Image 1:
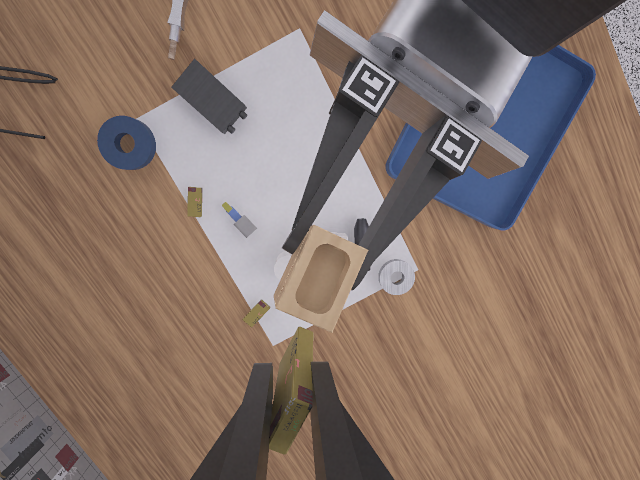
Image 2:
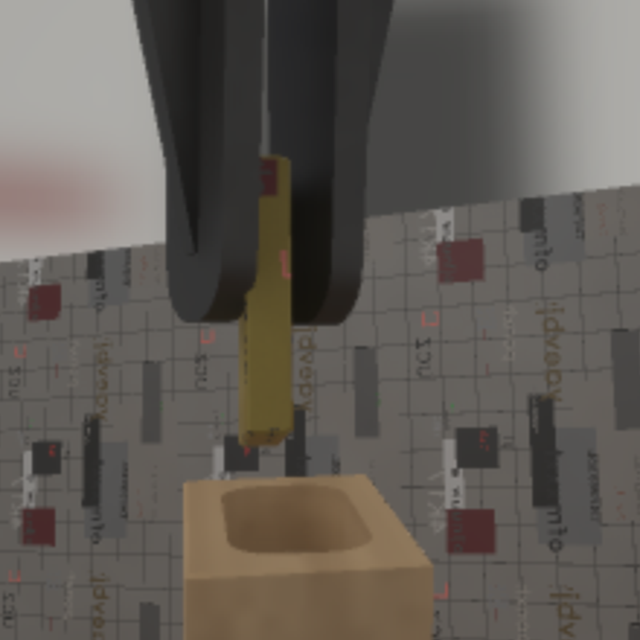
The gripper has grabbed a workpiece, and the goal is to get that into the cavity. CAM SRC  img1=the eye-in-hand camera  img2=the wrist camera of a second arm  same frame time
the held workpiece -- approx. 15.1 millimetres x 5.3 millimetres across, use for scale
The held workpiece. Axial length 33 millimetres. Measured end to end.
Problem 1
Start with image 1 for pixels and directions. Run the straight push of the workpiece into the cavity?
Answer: Not yet. Swing the workpiece's rear end 7.8° right and 15.9° up in the image, pivoting on its tip. Shift the workpiece 9.1 mm right and 21.7 mm up in the image. Then slide it straight in.
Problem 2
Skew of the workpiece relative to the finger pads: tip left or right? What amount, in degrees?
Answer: right, 3.7°
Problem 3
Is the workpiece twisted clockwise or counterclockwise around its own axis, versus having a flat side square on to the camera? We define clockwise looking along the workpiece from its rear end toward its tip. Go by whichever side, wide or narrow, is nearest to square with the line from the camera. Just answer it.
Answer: clockwise
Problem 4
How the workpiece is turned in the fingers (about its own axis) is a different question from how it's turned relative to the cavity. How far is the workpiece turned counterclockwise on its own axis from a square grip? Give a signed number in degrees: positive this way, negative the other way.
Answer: -24.2
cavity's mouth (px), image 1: (323, 278)
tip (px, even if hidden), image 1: (296, 347)
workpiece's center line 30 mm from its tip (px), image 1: (289, 416)
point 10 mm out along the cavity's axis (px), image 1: (328, 281)
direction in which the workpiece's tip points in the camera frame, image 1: [-0.01, -0.25, 0.97]
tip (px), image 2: (264, 440)
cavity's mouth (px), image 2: (292, 515)
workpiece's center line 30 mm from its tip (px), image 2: (262, 202)
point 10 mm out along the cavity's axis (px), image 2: (292, 413)
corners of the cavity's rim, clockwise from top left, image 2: (219, 487), (340, 483), (381, 549), (230, 557)
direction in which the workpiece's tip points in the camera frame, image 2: [0.04, 0.97, -0.24]
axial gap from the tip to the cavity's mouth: 2.3 mm
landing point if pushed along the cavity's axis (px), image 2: (264, 459)
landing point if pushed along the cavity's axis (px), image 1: (295, 345)
